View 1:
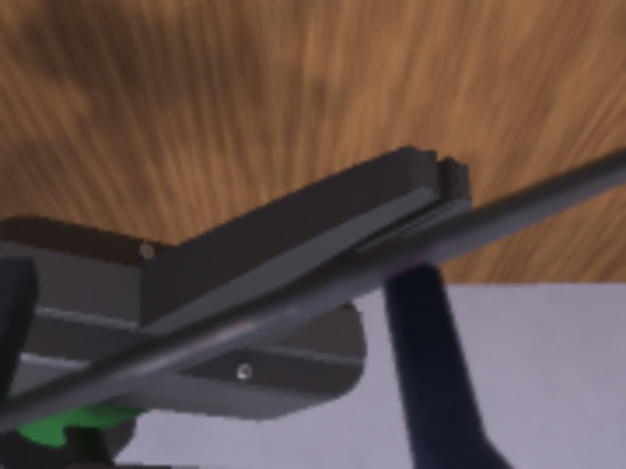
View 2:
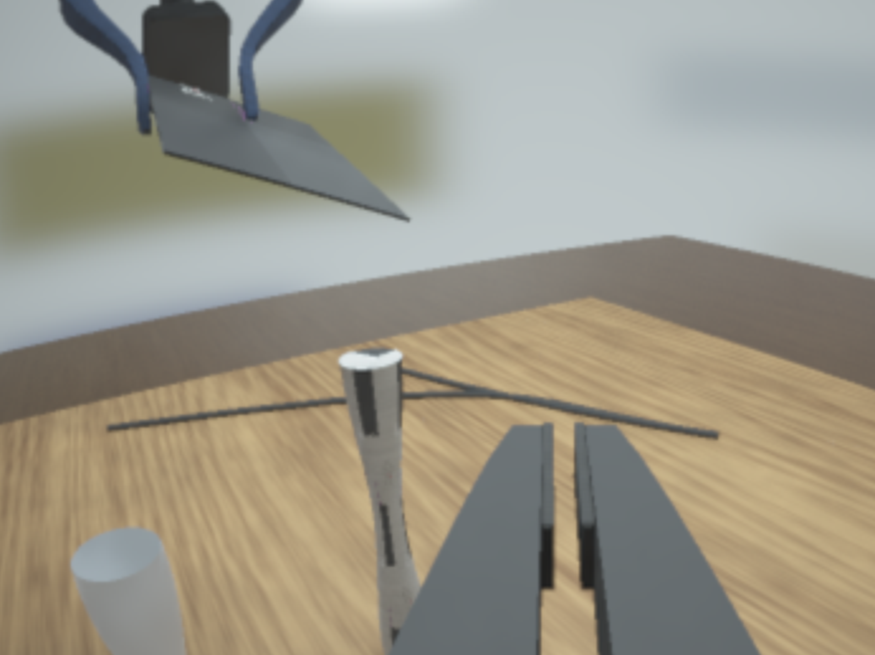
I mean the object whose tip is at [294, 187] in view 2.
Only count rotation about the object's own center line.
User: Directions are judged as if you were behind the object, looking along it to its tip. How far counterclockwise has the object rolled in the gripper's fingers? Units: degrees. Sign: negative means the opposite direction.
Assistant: 22
